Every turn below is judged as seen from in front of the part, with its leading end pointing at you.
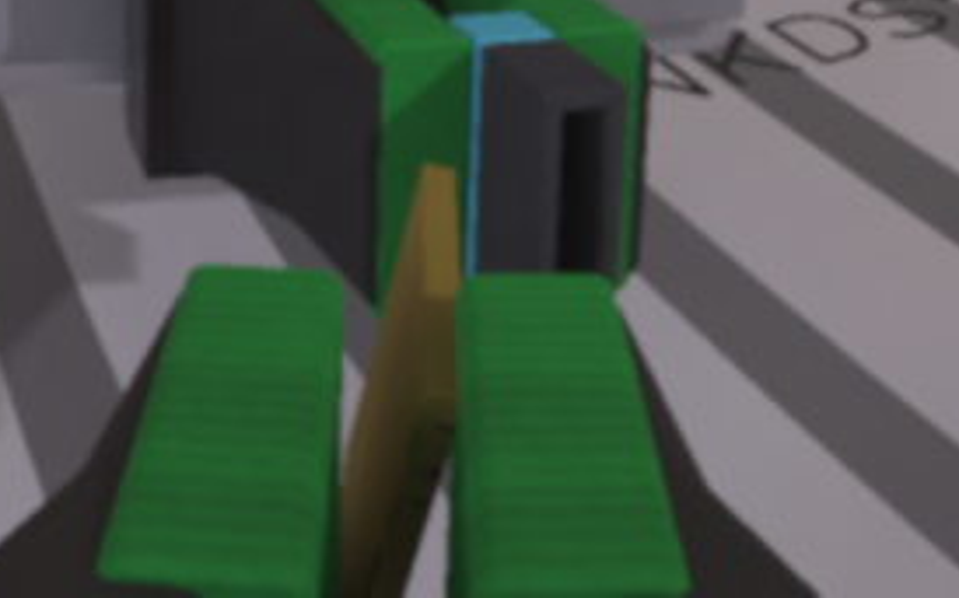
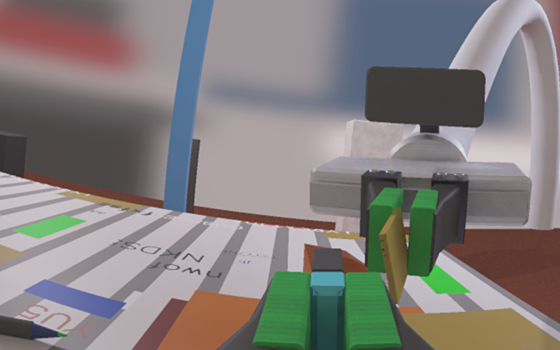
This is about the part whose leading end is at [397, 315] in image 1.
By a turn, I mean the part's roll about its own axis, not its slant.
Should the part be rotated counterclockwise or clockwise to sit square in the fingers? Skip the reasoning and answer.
Clockwise

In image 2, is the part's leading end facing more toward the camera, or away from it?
Toward

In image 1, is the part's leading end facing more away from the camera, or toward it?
Away

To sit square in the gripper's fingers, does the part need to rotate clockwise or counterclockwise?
Clockwise
